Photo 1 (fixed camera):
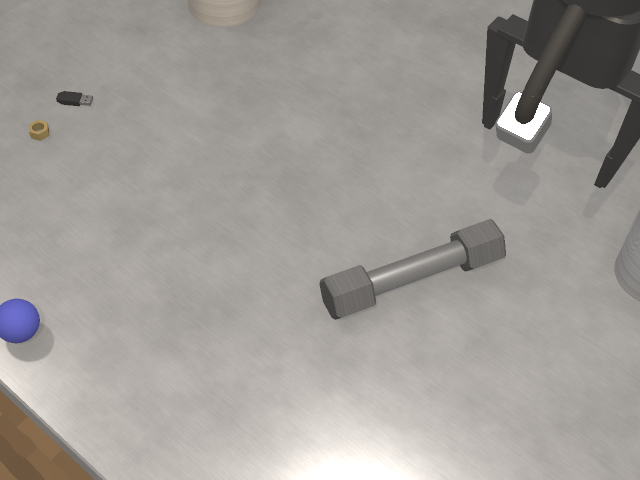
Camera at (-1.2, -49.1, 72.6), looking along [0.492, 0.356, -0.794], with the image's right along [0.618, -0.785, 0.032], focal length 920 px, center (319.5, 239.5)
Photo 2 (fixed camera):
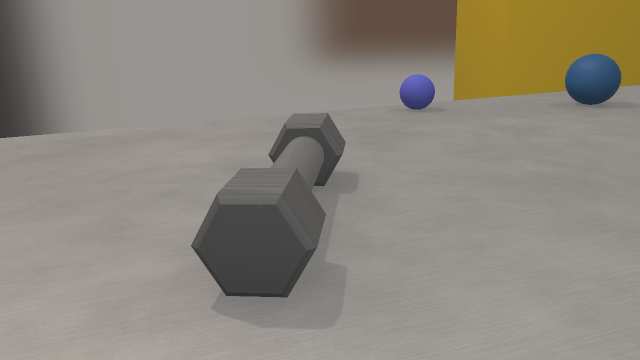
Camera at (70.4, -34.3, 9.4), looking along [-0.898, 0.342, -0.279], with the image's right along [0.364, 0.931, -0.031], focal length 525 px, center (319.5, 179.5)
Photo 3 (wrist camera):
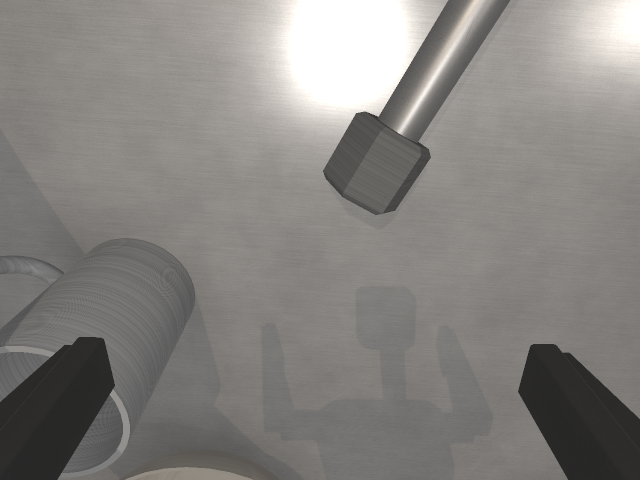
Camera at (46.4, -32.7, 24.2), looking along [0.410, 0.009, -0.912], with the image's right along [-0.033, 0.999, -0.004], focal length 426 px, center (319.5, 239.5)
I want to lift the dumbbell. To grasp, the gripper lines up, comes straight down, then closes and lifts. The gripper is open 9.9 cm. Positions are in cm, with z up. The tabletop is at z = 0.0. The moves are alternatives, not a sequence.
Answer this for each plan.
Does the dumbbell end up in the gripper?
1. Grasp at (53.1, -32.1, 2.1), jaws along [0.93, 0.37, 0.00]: No.
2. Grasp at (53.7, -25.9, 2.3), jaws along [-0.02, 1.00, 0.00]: No.
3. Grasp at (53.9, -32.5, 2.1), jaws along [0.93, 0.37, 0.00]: No.
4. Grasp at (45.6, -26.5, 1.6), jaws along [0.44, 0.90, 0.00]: Yes.
